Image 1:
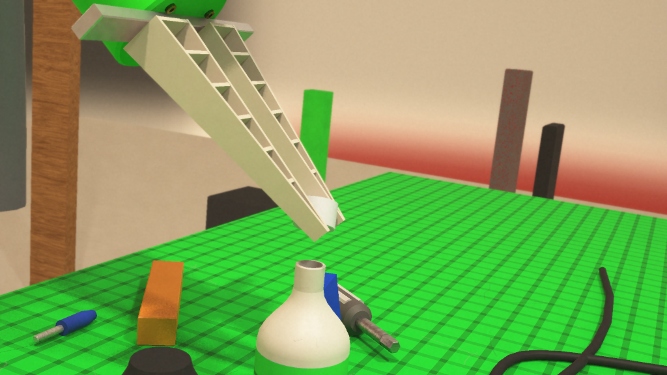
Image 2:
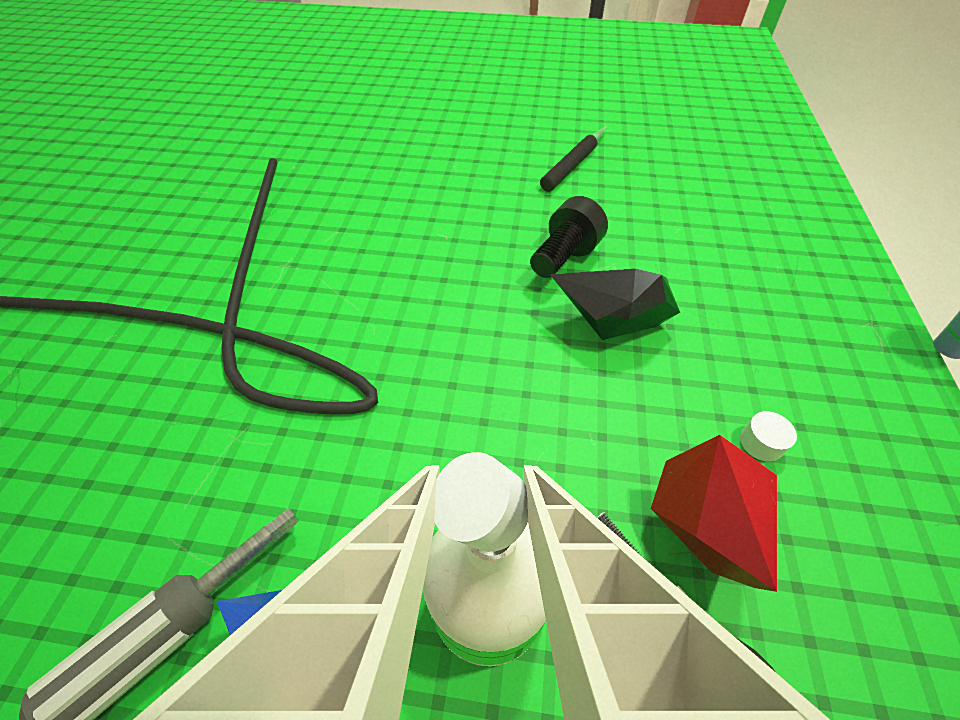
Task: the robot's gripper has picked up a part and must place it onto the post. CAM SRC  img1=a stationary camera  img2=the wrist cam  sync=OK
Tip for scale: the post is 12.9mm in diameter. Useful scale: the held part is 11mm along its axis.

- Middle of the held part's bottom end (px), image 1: (313, 227)
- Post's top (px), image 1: (310, 264)
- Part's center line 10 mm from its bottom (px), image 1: (317, 204)
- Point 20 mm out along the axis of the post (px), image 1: (314, 218)
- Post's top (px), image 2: (491, 533)
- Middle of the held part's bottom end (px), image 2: (493, 508)
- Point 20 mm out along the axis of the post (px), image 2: (493, 501)
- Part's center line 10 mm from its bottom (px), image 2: (471, 496)
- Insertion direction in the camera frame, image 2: [0.00, 0.61, 0.79]
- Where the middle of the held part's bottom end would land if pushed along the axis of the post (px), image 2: (491, 533)
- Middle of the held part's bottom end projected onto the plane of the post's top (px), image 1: (310, 264)
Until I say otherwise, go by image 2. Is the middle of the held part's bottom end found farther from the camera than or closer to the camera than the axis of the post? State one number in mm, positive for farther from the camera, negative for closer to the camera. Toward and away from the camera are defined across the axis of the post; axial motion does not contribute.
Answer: 0
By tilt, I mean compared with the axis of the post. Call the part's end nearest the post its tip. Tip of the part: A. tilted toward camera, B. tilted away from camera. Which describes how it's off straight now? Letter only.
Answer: B
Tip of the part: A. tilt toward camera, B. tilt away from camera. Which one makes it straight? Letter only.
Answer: A
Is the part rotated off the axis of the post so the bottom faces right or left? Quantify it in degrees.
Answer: Right, 26°
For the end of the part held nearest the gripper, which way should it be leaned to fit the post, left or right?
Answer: right
